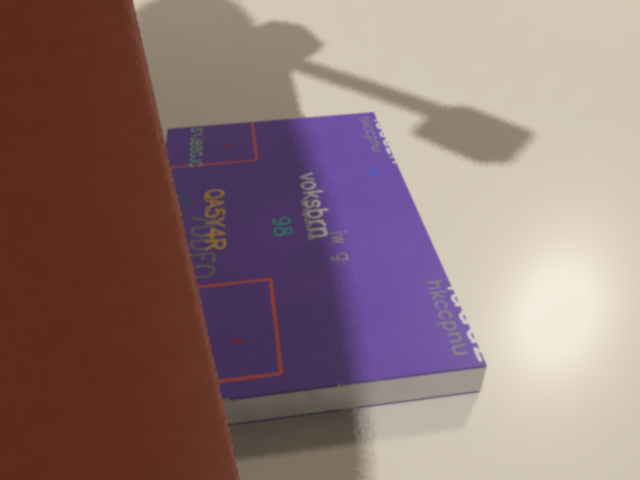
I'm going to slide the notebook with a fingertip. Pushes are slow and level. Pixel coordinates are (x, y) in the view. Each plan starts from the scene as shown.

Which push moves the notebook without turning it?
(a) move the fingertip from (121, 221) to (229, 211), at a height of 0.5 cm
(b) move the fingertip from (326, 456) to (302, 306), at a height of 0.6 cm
(b)
